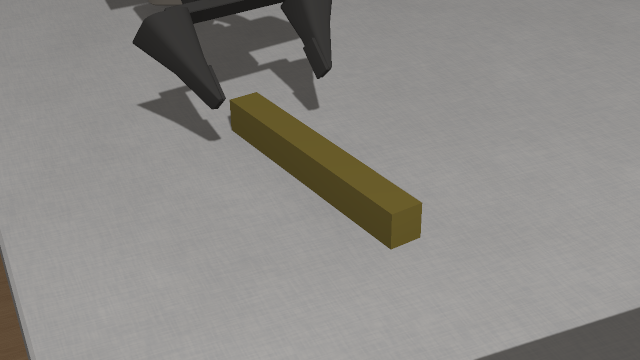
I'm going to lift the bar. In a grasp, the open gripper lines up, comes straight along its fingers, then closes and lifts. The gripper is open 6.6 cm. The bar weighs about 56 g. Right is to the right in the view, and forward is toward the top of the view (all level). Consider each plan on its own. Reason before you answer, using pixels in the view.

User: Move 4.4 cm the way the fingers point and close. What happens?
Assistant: Open fingertips: (254, 176) and (353, 142)
Their height above the table: 1.1 cm
Way in: clear.
The fingers overlap it by 2.1 cm from their tips.
Width at the pads: 1.8 cm
Once gripped, the pads press on it head-on.
Weight: about 56 g
Center of mass: (316, 162)
The pads can hold that.
Answer: It's held firmly, and lifts cleanly.

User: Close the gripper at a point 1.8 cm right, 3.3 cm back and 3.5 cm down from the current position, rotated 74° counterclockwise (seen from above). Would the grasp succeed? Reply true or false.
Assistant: Open fingertips: (288, 145) and (326, 201)
Their height above the table: 0.7 cm
Way in: a finger hits the bar at (265, 125).
Answer: false

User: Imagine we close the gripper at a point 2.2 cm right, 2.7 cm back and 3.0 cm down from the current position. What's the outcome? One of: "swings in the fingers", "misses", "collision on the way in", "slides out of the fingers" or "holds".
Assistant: Open fingertips: (262, 175) and (361, 141)
Their height above the table: 1.2 cm
Way in: clear.
The fingers overlap it by 1.9 cm from their tips.
Width at the pads: 1.8 cm
Once gripped, the pads press on it head-on.
Weight: about 56 g
Center of mass: (316, 162)
The pads can hold that.
Answer: holds

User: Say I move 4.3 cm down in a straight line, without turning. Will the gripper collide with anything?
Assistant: Path of the gripper's tip: (273, 88) to (276, 155)
Height above the table: 4.2 cm to -0.1 cm
After 3.8 cm, a finger hits the table at (320, 135).
Answer: Yes

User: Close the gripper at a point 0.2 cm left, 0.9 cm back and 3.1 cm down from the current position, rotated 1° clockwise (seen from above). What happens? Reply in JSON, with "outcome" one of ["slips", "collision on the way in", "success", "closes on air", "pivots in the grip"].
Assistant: Open fingertips: (221, 161) and (320, 129)
Their height above the table: 1.1 cm
Way in: clear.
The fingers overlap it by 2.1 cm from their tips.
Width at the pads: 2.0 cm
Once gripped, the pads press on it head-on.
Weight: about 56 g
Center of mass: (316, 162)
The pads can hold that.
Answer: {"outcome": "success"}

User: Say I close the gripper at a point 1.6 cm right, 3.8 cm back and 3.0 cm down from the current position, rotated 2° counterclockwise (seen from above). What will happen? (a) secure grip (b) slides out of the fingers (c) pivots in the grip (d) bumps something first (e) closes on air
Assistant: Open fingertips: (250, 187) and (348, 150)
Their height above the table: 1.2 cm
Way in: clear.
The fingers overlap it by 2.0 cm from their tips.
Width at the pads: 1.9 cm
Once gripped, the pads press on it head-on.
Weight: about 56 g
Center of mass: (316, 162)
The pads can hold that.
Answer: a

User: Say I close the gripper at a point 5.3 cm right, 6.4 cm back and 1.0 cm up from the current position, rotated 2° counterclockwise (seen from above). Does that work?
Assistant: Open fingertips: (320, 143) and (422, 106)
Their height above the table: 5.2 cm
Way in: clear.
Between the pads: nothing. They close 3.7 cm to the side of it.
Answer: No

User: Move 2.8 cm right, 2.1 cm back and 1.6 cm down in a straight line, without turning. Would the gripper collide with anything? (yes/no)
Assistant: Path of the gripper's tip: (273, 88) to (323, 131)
Height above the table: 4.2 cm to 2.6 cm
Nothing is in the way.
Answer: no
